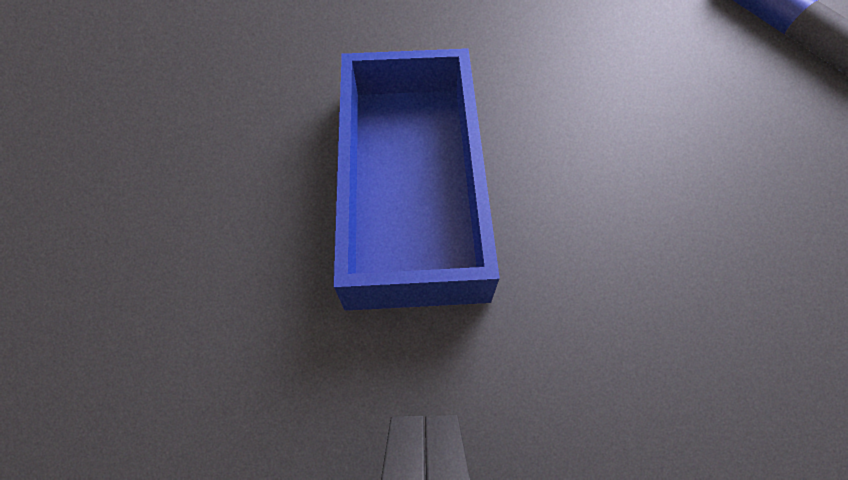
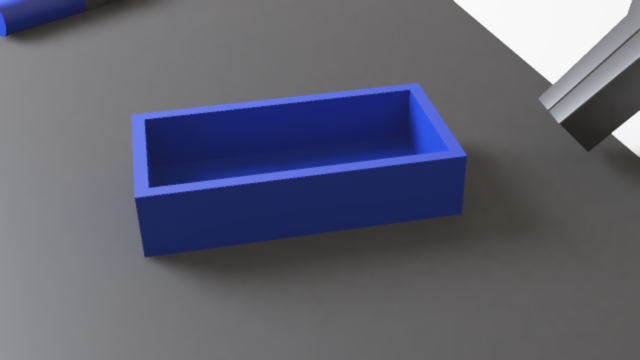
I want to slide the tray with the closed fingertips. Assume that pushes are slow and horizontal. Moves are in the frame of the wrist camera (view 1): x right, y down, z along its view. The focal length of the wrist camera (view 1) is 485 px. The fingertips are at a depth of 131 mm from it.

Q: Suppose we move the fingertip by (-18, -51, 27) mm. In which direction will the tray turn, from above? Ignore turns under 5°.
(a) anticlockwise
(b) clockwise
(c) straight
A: b
